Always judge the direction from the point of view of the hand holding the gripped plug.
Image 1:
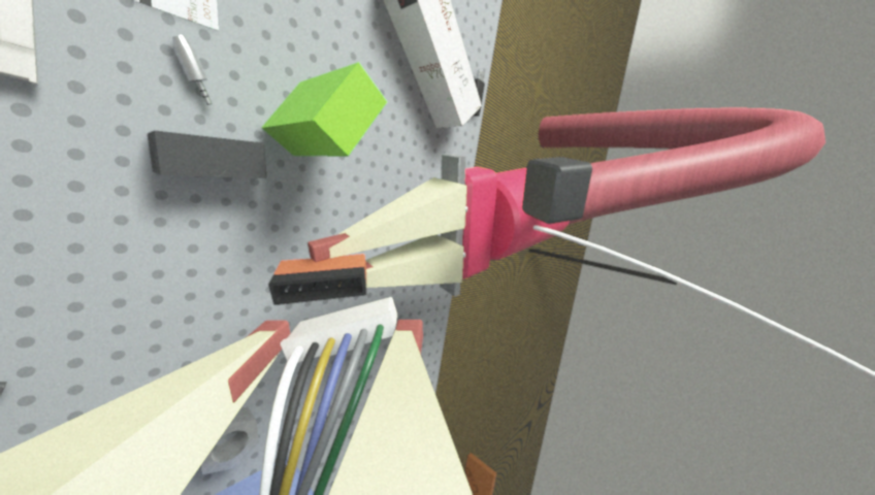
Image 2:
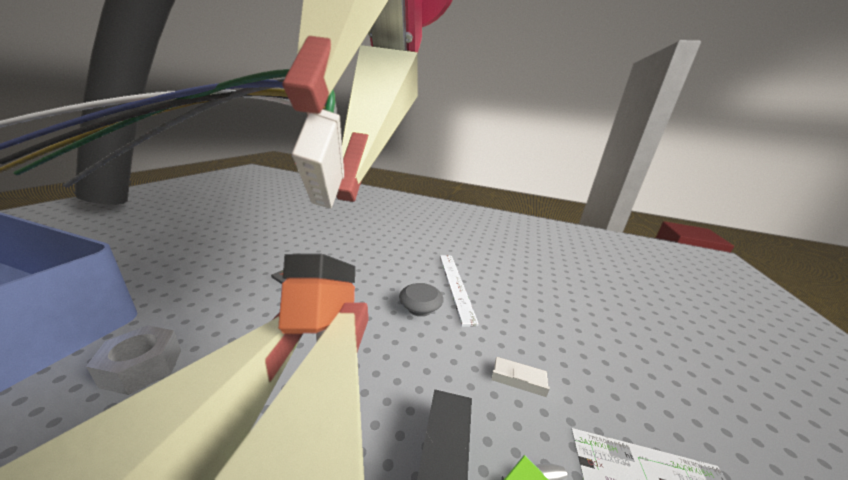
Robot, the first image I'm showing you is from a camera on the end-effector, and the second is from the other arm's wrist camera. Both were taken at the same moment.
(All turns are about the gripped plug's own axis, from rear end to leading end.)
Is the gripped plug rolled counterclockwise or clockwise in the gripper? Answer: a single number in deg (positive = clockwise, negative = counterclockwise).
-13
